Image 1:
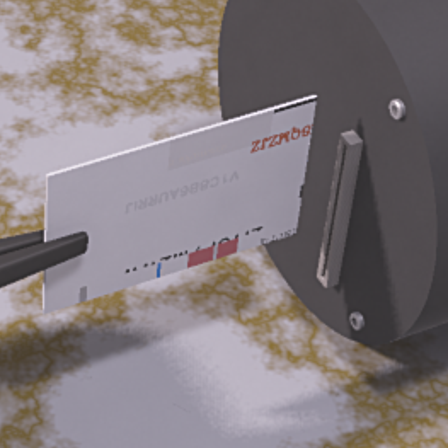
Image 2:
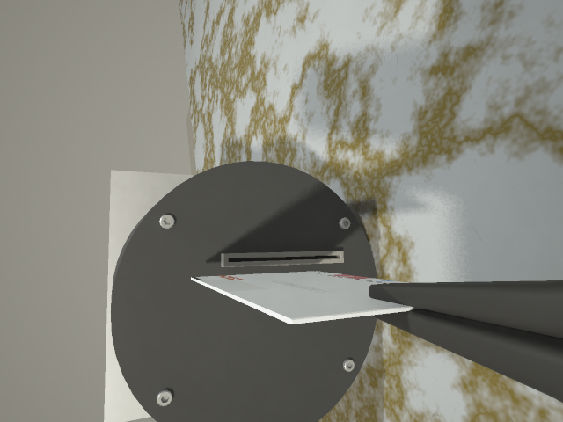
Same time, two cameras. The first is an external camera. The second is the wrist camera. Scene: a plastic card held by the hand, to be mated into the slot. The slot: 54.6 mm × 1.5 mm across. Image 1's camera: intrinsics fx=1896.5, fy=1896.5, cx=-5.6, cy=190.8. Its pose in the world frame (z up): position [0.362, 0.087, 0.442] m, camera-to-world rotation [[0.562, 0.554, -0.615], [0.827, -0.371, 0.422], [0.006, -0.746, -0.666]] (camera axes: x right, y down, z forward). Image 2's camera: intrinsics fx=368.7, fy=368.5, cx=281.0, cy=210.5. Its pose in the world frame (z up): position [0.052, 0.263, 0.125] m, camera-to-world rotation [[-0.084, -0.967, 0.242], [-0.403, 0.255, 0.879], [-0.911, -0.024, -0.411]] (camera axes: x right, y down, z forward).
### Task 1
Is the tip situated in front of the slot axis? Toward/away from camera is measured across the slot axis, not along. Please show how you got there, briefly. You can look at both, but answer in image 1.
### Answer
Image 1: tip at [305, 166], slot at [333, 213]
Image 2: tip at [258, 274], slot at [288, 258]
Let g be the gap along the axis, d the offset away from image 1's camera, and s the offset downward in image 1
s ≈ -16.0 mm
In image 1 it looks 3.3 mm out along the axis: 0.89 g + 0.46 d + 0.01 s = 3.3
In image 2 it looks 7.5 mm across the axis (down is positive): 0.6 d - 0.8 s = 7.5
Solving: g = 8.5 mm, d = -8.8 mm
So: yes
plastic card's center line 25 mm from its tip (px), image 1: [232, 188]
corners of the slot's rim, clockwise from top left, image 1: [342, 145], [345, 148], [323, 277], [321, 274]
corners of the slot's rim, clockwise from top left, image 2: [230, 258], [338, 255], [338, 258], [230, 262]
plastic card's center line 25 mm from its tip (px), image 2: [284, 280]
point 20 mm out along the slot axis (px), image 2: [309, 260]
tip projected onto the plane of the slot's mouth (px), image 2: [251, 273]
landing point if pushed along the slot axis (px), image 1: [330, 158]
